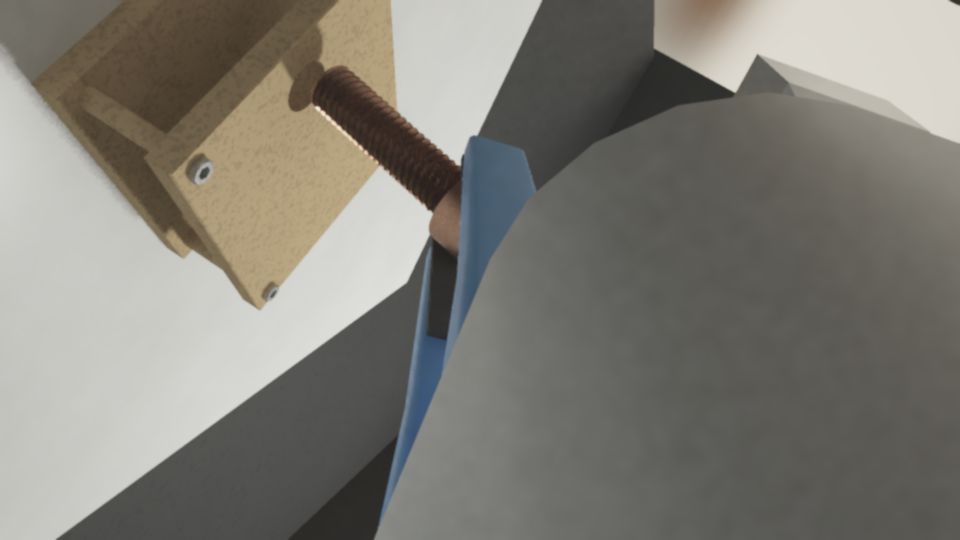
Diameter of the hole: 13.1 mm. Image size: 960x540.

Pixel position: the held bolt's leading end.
(330, 86)
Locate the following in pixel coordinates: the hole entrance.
(306, 86)
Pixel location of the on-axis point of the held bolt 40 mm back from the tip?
(451, 195)
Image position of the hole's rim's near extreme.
(294, 79)
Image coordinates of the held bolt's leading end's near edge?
(317, 77)
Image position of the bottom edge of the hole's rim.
(292, 111)
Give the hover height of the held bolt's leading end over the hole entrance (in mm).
5.6 mm
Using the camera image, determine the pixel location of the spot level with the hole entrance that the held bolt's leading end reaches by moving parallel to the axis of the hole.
(310, 74)
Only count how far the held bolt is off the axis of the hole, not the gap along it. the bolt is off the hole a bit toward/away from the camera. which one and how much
toward, 1.2 mm
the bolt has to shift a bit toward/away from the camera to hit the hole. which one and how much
away, 1.2 mm
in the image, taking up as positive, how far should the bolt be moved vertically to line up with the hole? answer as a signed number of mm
-2.8 mm
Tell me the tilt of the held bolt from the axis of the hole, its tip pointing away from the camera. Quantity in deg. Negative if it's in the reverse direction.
+9
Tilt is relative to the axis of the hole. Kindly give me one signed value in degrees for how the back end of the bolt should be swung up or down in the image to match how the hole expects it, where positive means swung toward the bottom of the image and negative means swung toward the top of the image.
-9°
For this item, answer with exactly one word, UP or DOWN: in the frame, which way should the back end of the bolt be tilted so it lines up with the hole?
UP
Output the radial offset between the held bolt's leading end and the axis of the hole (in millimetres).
3.1 mm
